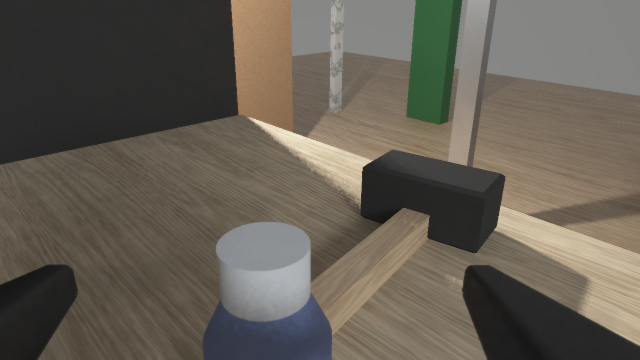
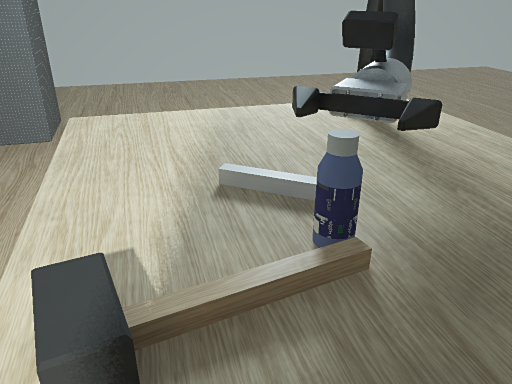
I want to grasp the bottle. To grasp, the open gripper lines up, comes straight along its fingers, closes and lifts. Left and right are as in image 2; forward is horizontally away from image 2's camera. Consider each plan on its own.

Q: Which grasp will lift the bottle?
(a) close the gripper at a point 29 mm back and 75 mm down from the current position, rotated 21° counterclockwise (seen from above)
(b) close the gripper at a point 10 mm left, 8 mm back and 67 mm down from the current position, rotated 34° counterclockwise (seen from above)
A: (a)
